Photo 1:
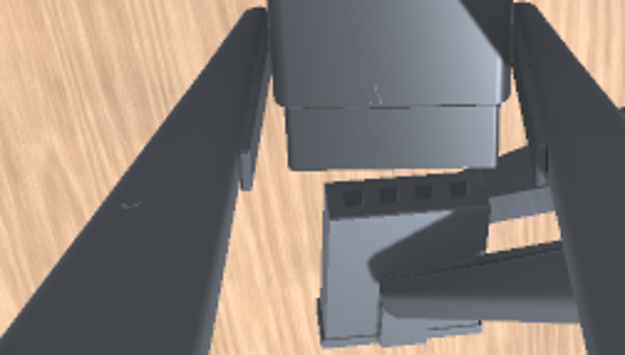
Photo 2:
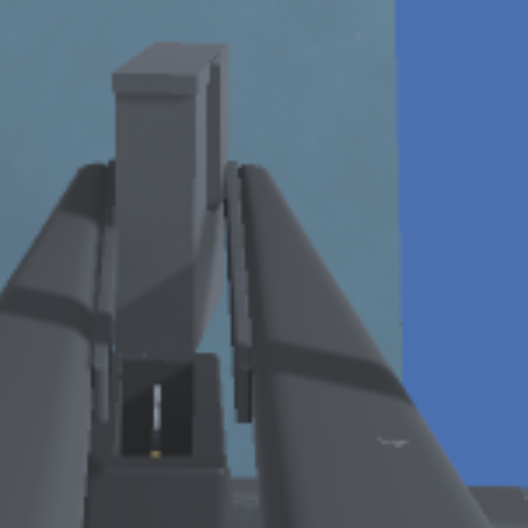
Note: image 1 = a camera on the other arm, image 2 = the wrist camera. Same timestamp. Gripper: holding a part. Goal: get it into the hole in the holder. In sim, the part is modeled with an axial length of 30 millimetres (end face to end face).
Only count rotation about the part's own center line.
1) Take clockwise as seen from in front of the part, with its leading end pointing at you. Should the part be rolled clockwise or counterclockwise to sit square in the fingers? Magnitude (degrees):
clockwise, 8 degrees
